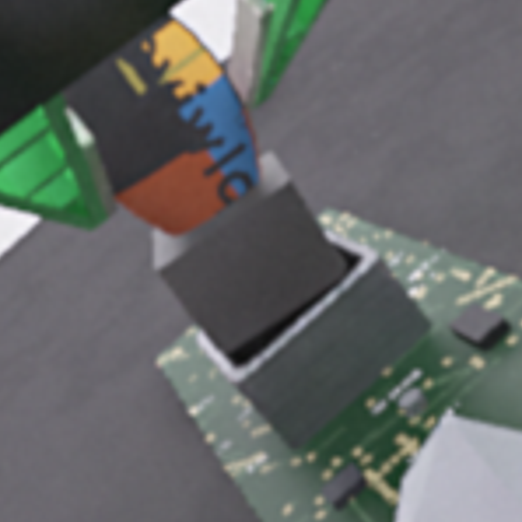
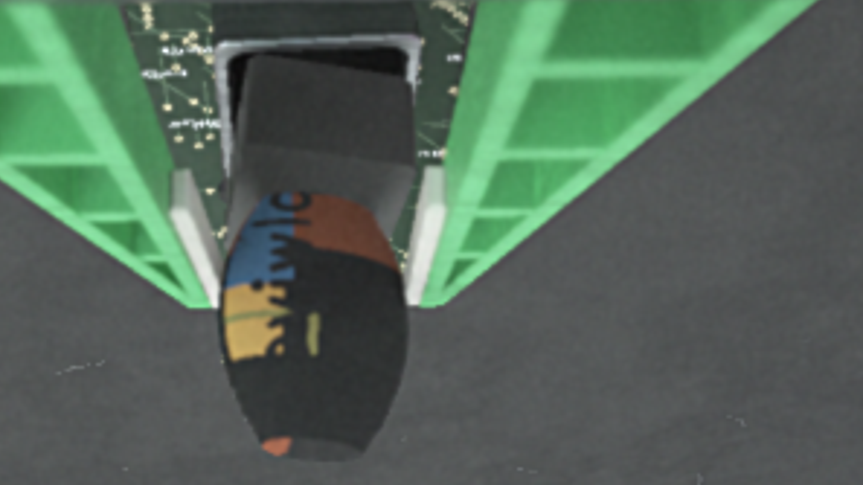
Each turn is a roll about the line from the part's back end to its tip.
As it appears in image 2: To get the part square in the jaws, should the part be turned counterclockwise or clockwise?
Counterclockwise
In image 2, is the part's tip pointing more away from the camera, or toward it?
Away
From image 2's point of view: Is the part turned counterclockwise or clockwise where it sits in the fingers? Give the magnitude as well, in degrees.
12° clockwise
